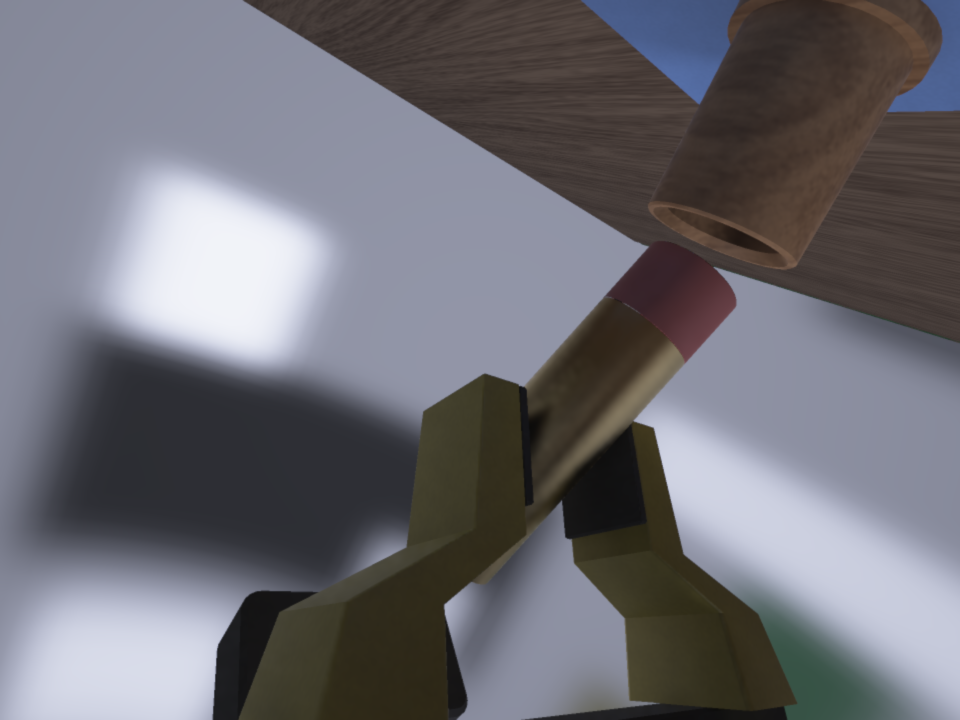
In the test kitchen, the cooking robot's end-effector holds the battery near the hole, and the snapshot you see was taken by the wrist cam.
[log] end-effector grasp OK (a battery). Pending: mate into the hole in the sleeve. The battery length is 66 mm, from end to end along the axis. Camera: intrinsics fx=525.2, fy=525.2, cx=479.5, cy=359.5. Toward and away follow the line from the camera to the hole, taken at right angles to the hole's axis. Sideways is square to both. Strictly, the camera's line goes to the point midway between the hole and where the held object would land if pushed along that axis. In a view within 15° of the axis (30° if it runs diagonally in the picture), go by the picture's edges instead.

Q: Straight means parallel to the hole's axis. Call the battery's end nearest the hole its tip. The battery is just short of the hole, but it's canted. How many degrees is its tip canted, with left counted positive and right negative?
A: -13°

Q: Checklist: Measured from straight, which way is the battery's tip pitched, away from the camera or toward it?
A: The tip is pitched 14° away from the camera.

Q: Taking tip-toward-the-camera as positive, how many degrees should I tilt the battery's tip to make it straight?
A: 14 degrees

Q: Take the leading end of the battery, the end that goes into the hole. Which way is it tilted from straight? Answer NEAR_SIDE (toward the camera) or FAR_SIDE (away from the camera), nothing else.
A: FAR_SIDE
